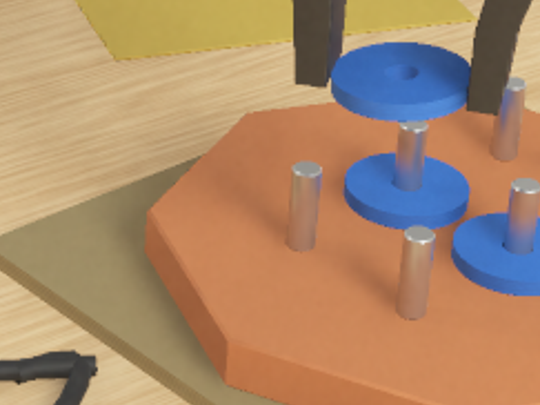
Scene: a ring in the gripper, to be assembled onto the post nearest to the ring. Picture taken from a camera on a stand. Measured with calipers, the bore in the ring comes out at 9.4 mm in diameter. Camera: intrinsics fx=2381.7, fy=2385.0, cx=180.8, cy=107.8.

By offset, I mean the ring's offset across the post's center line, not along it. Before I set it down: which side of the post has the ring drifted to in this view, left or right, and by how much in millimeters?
Left, 9.4 millimeters
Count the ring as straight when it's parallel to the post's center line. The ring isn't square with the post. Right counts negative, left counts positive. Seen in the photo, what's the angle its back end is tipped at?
5°
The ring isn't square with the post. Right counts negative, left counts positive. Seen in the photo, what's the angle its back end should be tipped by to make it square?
-5°
